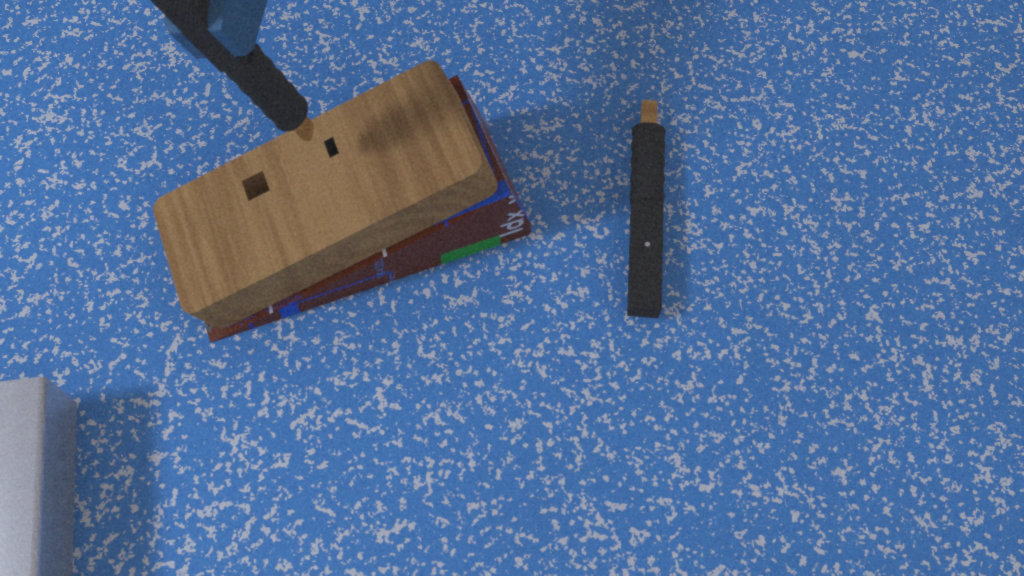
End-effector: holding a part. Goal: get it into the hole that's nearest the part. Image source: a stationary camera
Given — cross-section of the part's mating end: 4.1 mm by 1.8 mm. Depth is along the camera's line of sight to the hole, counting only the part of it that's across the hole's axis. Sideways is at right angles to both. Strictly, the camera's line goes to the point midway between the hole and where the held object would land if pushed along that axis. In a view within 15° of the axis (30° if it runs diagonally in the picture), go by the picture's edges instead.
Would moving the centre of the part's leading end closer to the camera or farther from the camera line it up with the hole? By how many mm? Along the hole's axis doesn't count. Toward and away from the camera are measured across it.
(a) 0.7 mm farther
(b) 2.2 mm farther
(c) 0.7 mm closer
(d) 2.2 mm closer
b
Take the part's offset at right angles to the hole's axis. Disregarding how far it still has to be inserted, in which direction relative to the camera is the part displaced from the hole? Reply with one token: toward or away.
toward
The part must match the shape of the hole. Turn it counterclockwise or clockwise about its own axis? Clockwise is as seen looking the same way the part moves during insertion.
Counterclockwise
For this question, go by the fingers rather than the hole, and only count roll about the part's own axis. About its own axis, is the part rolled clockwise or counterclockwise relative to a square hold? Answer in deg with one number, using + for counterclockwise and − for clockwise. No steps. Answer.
0.0
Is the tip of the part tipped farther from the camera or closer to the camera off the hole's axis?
Closer
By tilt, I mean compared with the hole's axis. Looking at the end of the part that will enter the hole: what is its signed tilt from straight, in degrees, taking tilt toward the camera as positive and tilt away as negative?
2.5°
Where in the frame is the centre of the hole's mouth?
[331, 147]
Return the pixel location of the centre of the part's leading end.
[309, 133]
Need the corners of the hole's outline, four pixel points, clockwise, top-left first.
[324, 141], [332, 137], [338, 153], [330, 157]
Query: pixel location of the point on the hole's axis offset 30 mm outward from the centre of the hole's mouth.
[270, 84]
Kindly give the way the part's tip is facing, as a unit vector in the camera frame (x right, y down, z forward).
[0.25, 0.34, 0.91]
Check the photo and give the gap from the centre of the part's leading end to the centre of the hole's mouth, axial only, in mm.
12.3
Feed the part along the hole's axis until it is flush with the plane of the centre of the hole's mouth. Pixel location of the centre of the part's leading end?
[332, 156]
